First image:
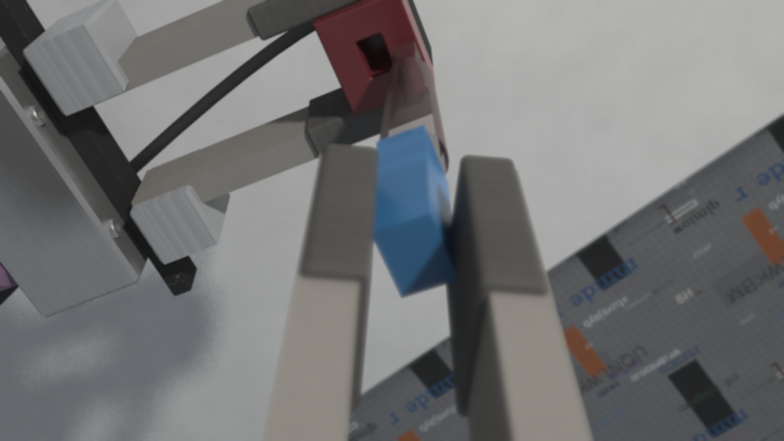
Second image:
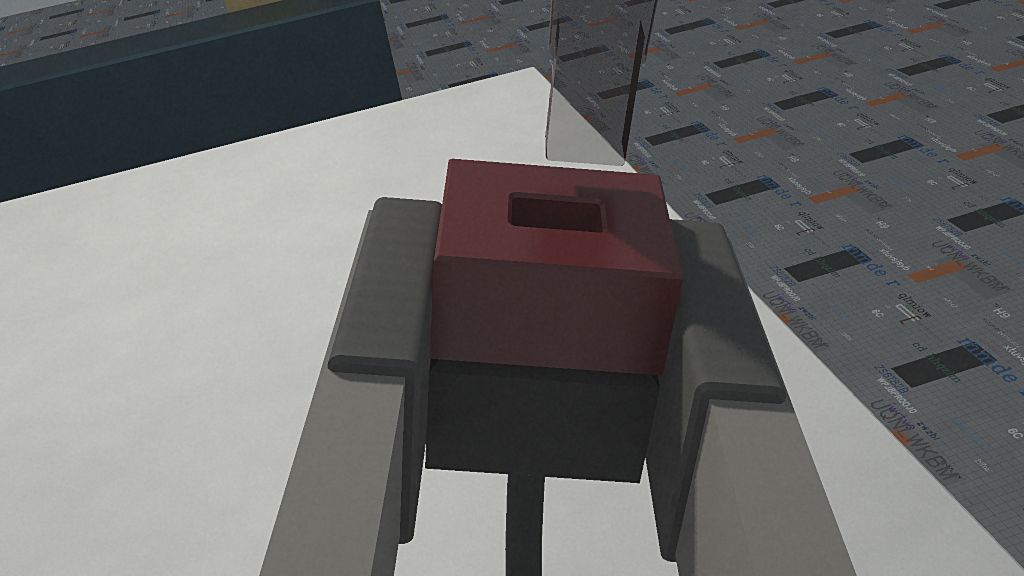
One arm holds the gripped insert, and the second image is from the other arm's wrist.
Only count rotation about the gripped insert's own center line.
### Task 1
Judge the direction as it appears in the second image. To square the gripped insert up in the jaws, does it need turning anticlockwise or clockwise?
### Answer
Clockwise
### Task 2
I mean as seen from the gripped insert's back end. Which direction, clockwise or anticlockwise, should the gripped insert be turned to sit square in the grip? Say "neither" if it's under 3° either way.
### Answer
Clockwise
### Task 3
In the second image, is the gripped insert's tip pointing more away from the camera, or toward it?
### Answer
Away
